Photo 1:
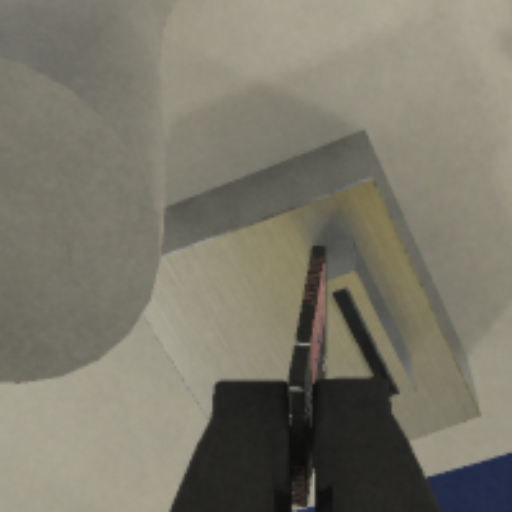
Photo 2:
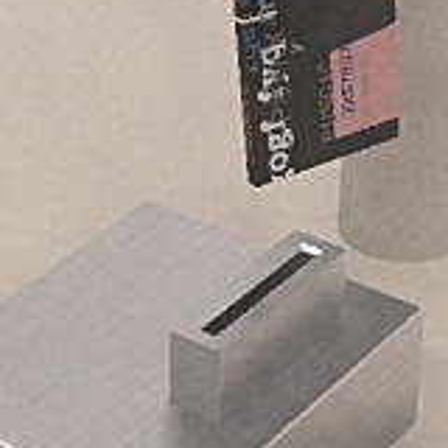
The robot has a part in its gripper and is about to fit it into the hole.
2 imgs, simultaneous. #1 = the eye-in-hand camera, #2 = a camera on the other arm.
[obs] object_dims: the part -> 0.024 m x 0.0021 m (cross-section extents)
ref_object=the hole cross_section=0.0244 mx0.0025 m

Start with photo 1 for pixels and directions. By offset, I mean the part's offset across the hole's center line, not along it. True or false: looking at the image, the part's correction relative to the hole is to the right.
True

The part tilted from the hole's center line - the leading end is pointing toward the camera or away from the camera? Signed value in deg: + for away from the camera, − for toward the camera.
-2

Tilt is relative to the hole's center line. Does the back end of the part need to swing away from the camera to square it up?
No

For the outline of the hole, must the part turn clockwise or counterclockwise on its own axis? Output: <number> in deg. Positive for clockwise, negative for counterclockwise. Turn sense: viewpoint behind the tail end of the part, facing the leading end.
-22

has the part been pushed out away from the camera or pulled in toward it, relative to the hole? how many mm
pulled in toward the camera, 16.2 mm

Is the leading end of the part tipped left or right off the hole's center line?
Right

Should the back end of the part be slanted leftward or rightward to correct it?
It should be slanted rightward.
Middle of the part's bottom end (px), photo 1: [319, 308]
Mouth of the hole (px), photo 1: [365, 345]
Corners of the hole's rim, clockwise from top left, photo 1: [331, 295], [345, 290], [396, 391], [383, 396]
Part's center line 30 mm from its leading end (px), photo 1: [299, 437]
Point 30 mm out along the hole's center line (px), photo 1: [376, 459]
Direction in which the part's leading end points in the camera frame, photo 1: [0.12, -0.31, 0.94]
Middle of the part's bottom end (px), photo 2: [324, 160]
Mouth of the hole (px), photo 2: [259, 288]
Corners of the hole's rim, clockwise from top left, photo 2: [199, 326], [301, 245], [316, 251], [214, 333]
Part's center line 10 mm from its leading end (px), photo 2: [320, 95]
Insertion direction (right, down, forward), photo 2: [0.03, 0.85, 0.53]
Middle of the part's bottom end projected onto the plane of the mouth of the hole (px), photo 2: [322, 228]
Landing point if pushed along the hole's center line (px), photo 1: [318, 271]

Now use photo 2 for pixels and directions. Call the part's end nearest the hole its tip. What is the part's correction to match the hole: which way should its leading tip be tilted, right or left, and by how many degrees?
Left, 5 degrees

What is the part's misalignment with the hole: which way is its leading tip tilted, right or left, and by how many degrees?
Right, 5 degrees
